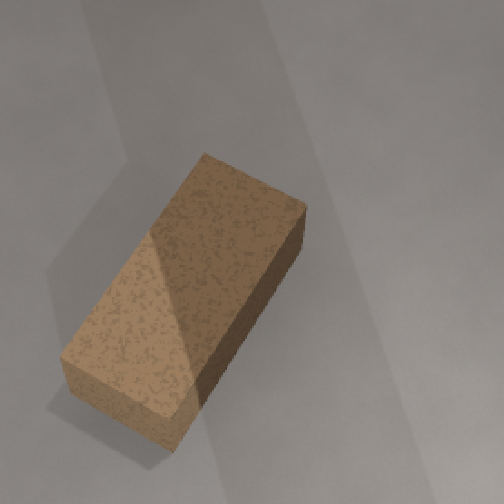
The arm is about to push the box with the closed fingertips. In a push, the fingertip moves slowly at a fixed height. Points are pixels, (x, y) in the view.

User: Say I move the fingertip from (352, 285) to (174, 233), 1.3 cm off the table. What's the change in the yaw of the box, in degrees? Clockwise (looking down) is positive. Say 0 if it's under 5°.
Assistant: -50
